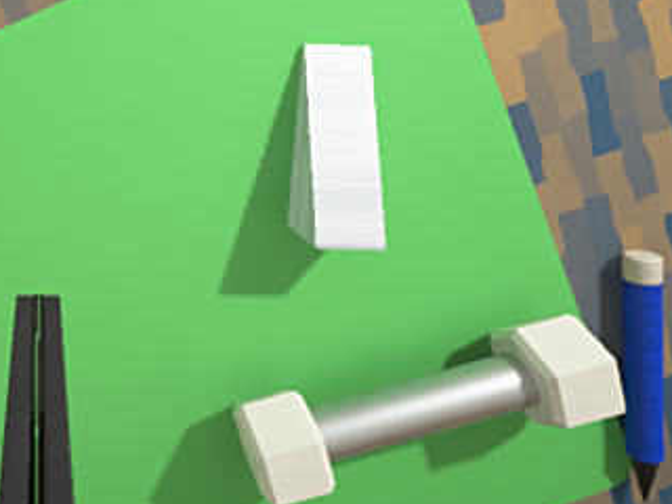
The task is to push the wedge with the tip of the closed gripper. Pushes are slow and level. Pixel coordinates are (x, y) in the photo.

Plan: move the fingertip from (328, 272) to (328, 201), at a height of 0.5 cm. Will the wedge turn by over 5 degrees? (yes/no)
no
